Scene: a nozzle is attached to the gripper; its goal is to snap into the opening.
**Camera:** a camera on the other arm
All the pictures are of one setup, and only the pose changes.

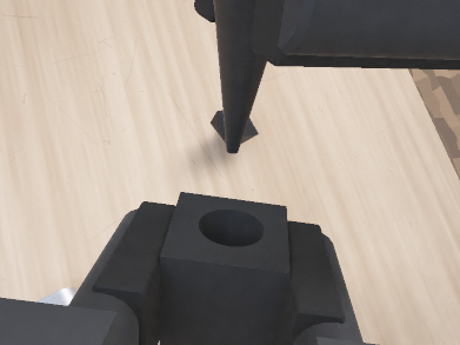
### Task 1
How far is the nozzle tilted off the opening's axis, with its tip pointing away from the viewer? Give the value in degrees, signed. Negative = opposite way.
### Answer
7
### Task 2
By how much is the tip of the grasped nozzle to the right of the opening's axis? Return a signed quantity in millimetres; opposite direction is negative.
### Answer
-1.7
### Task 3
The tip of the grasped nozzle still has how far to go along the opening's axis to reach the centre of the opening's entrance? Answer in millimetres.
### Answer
13.1 mm

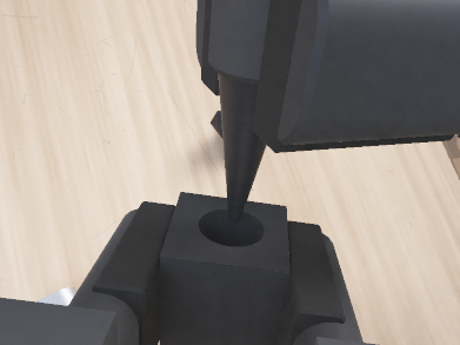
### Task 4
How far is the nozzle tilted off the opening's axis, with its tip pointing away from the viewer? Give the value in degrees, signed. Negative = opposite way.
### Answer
0
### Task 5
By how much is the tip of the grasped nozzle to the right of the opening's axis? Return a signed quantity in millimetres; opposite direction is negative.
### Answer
0.3
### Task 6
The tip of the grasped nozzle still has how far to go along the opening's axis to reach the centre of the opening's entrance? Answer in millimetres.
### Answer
1.9 mm

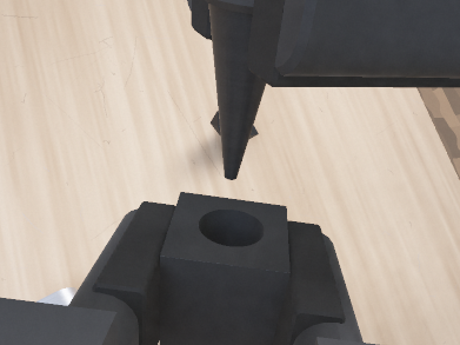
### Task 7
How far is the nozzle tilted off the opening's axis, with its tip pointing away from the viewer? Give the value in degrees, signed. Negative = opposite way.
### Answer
2
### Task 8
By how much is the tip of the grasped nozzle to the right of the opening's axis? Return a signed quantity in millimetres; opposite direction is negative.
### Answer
-1.4
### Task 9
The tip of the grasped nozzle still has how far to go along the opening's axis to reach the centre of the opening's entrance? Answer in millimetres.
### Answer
11.2 mm

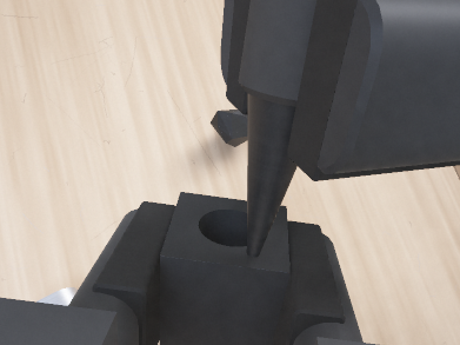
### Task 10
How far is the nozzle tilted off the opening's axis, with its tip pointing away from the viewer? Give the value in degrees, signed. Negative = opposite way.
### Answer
-7
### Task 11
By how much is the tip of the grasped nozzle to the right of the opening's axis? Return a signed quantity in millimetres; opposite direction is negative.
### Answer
4.8
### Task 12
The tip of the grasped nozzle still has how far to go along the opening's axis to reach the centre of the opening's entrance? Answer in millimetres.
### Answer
1.0 mm
